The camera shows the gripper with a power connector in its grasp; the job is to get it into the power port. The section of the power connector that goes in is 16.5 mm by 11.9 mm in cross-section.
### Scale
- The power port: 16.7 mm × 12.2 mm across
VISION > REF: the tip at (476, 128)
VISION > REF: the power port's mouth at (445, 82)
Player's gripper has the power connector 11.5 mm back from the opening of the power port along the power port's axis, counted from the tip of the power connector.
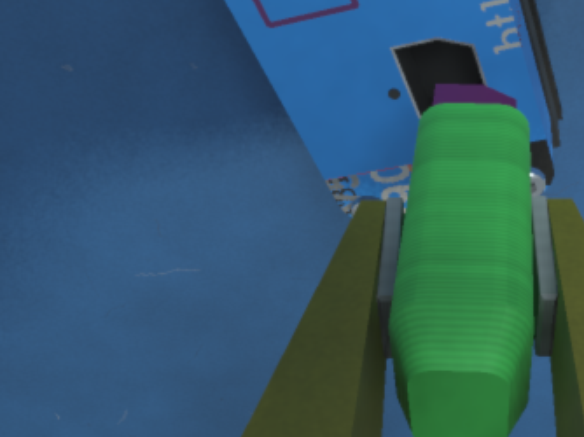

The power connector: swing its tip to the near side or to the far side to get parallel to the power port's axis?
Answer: near side
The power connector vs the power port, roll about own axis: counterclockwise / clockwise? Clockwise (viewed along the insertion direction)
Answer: clockwise
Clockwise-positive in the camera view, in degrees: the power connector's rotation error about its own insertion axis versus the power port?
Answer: 14.9°
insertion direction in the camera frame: [0.01, -0.70, 0.72]
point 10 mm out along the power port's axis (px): (442, 121)
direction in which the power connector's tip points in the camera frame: [0.03, -0.67, 0.75]
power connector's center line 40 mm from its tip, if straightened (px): (469, 348)
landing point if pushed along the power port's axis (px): (477, 82)
